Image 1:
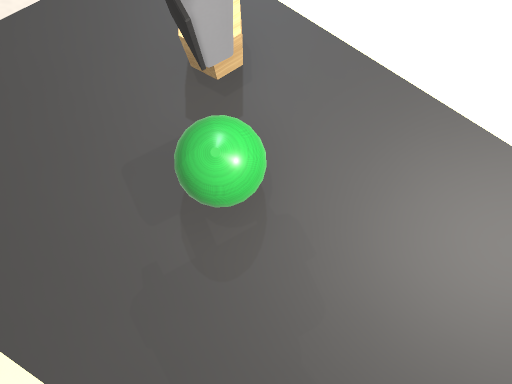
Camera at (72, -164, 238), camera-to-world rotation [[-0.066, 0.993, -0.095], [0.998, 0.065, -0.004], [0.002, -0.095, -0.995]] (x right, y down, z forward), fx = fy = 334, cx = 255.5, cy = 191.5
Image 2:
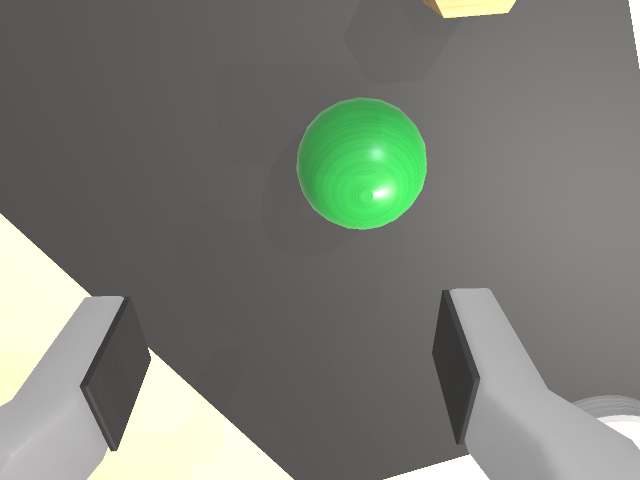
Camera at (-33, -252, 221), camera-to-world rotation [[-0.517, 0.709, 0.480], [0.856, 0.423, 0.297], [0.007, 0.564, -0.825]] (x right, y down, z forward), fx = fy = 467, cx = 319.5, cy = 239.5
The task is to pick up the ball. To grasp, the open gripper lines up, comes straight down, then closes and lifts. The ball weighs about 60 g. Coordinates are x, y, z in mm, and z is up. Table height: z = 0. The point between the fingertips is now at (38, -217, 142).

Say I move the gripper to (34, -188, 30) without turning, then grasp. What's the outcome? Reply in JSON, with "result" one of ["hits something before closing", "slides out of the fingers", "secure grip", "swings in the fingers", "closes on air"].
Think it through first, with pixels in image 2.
Open fingertips: (285, 166) and (439, 163)
Their height above the table: 30 mm
Way in: clear.
The fingers overlap it by 28 mm from their tips.
Width at the pads: 57 mm
Once gripped, the pads press on it about 10° from head-on.
Weight: about 60 g
Center of mass: (361, 164), 1 mm horizontally from the middle of where it's gripped
The pads can hold that.
Answer: {"result": "secure grip"}

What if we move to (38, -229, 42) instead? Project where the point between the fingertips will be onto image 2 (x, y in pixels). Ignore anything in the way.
(275, 138)

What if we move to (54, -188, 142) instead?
(352, 403)
